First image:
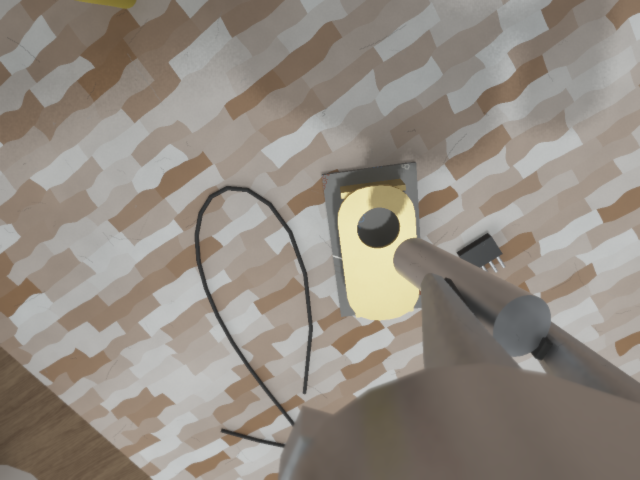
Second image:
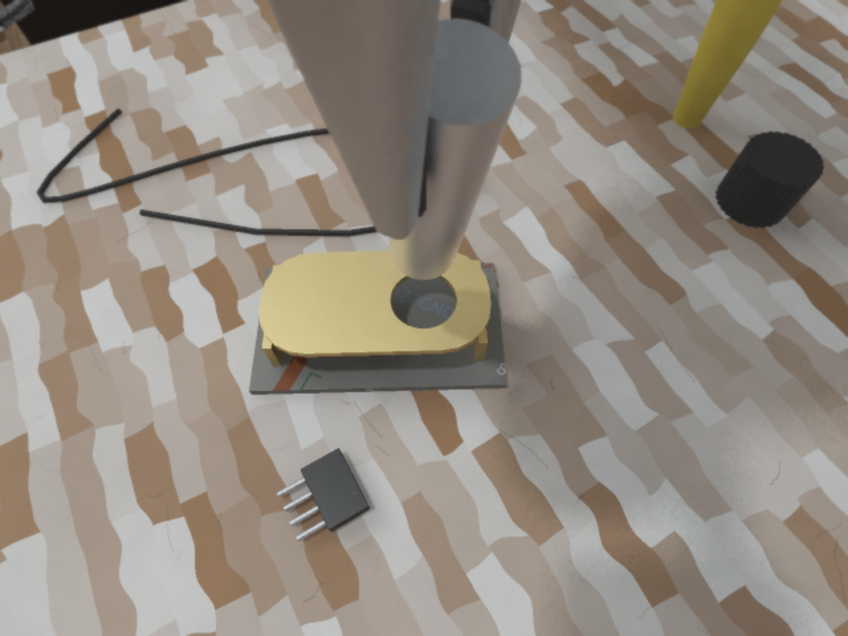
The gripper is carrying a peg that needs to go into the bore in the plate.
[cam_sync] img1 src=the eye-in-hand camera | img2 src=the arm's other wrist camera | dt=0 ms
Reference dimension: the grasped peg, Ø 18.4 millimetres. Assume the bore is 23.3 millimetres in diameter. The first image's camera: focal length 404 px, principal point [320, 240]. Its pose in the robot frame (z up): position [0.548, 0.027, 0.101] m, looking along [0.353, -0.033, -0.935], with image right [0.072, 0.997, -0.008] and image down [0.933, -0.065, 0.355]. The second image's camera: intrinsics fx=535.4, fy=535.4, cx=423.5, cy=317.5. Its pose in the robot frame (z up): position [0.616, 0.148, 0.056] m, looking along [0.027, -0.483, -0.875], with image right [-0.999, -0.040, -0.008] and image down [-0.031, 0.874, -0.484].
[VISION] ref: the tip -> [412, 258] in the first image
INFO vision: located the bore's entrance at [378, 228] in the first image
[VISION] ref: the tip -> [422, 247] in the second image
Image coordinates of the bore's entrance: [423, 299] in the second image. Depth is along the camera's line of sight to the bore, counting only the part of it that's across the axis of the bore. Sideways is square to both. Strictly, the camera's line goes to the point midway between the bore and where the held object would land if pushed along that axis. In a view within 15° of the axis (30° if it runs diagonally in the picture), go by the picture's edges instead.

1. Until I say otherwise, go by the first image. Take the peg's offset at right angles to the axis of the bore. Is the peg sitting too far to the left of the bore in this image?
No

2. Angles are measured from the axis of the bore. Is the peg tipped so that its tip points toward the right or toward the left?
Its tip points toward the left.

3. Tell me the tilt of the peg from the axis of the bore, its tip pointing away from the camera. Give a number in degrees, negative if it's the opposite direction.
0
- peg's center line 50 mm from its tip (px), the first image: [482, 301]
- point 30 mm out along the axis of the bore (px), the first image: [386, 249]
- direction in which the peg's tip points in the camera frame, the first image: [-0.23, -0.23, 0.95]
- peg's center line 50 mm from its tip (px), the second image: [445, 141]
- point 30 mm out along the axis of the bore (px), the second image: [422, 247]
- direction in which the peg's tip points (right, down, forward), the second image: [-0.08, 0.25, 0.96]
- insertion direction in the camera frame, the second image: [0.01, 0.48, 0.87]
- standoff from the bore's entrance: 42.8 mm
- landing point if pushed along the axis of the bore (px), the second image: [424, 323]
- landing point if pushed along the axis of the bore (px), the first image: [396, 226]

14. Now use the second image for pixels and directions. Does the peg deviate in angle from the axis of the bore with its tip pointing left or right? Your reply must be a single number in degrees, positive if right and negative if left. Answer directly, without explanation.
-5
